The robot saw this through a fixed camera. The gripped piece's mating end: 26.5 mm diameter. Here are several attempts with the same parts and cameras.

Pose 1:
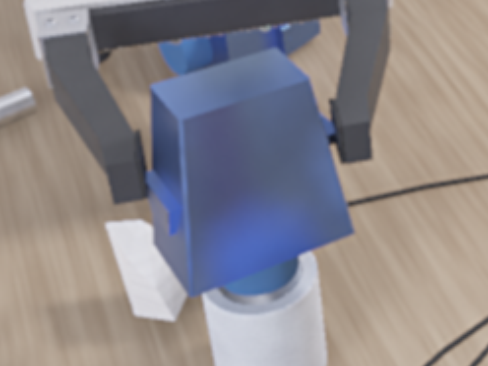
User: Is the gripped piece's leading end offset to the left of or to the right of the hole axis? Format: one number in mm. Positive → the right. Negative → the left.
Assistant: 0.1

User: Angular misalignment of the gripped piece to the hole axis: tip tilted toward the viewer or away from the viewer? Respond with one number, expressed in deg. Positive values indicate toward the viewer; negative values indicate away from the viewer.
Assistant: 7
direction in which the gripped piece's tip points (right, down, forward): [0.04, 0.90, 0.44]

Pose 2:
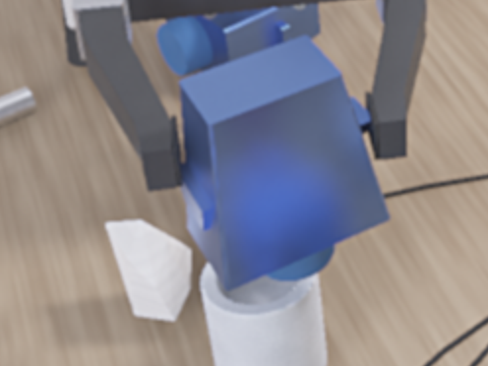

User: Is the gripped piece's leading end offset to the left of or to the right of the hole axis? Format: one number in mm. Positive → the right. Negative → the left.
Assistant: 12.6

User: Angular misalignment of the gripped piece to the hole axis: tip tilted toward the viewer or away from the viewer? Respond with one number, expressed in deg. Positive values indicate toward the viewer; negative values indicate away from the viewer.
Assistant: 0
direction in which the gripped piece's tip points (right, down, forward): [0.06, 0.84, 0.54]

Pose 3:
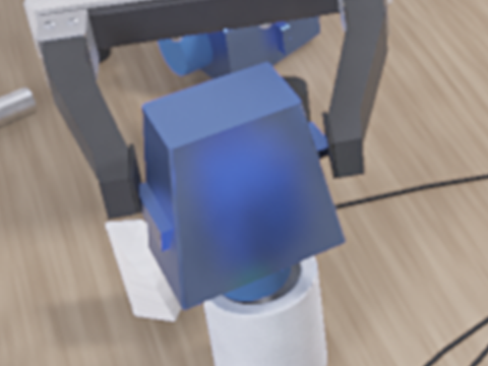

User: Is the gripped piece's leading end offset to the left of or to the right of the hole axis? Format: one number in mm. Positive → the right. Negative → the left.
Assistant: -2.2

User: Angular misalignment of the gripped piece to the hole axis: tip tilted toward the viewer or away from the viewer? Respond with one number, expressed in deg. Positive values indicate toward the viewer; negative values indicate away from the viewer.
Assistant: 0
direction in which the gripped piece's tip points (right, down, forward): [0.02, 0.84, 0.54]

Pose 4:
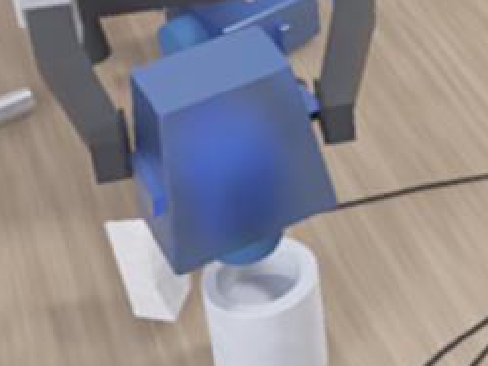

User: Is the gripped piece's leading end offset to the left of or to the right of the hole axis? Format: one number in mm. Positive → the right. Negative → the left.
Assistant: -2.8

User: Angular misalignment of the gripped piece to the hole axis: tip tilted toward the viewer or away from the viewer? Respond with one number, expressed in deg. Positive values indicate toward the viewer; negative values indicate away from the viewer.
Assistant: -2
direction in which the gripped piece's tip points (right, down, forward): [0.03, 0.82, 0.57]

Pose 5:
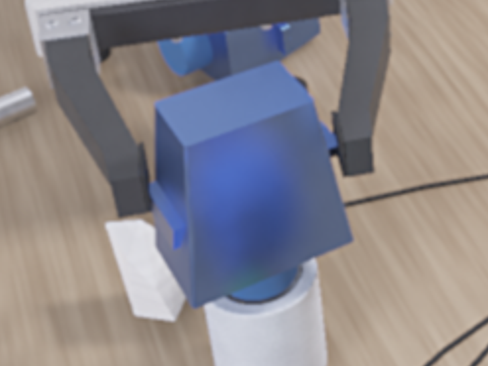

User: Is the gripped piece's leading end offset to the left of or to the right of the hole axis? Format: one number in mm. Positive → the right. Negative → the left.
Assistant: 0.0

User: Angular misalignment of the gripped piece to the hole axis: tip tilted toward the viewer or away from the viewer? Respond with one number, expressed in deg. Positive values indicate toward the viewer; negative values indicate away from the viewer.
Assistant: 0
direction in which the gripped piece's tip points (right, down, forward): [0.00, 0.85, 0.53]

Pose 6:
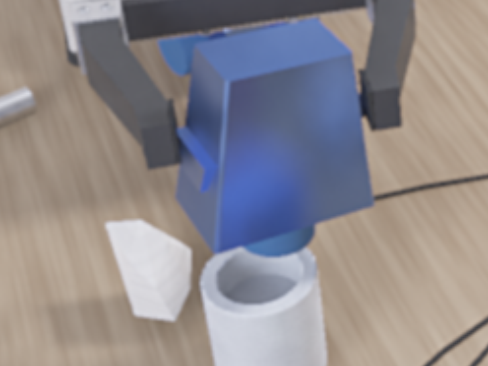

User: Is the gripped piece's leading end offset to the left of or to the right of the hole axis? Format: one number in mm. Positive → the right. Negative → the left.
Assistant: 7.1

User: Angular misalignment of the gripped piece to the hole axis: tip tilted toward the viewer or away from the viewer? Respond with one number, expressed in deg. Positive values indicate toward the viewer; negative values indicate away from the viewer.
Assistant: 4
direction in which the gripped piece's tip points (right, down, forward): [-0.07, 0.89, 0.45]
